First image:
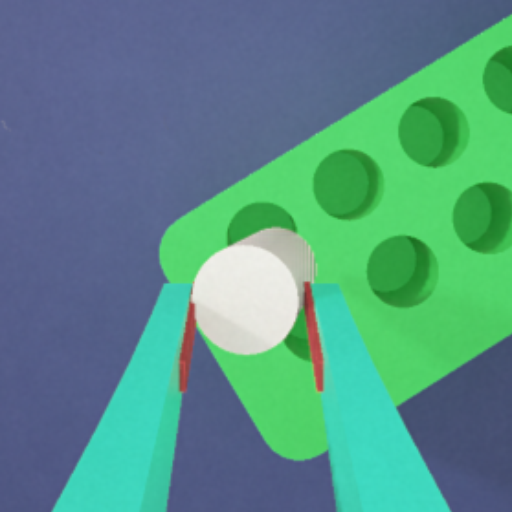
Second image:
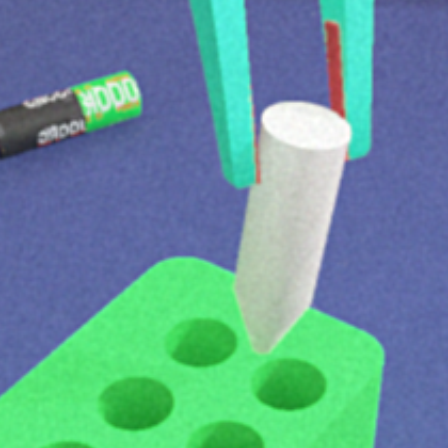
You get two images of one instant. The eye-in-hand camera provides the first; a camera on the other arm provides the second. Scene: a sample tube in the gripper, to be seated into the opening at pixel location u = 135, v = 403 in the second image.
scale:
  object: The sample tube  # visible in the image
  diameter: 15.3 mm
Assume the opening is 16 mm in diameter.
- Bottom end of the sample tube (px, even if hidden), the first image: [284, 259]
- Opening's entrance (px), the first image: [402, 271]
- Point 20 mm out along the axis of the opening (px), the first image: [424, 285]
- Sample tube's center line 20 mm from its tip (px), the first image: [271, 272]
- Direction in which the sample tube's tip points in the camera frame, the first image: [0.16, 0.07, 0.98]
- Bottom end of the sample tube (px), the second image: [261, 348]
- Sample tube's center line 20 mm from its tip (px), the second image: [278, 265]
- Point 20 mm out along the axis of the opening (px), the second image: [128, 327]
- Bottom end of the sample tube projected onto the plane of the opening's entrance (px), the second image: [261, 378]
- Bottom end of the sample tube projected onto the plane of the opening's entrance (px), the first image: [283, 255]

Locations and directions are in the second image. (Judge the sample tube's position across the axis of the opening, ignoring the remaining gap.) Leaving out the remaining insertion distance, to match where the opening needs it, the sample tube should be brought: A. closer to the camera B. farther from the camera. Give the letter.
A

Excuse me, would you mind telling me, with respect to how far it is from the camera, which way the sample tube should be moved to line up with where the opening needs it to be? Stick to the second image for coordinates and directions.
Nearer the camera

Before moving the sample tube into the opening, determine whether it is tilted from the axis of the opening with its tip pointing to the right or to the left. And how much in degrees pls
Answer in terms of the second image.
Left, 9 deg

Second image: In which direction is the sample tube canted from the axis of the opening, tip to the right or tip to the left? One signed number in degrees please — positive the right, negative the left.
-9

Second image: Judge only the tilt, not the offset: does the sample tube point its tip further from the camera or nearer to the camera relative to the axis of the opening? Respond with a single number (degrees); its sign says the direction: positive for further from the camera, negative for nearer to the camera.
-3

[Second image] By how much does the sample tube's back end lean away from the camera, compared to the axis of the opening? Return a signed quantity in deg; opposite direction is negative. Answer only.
3
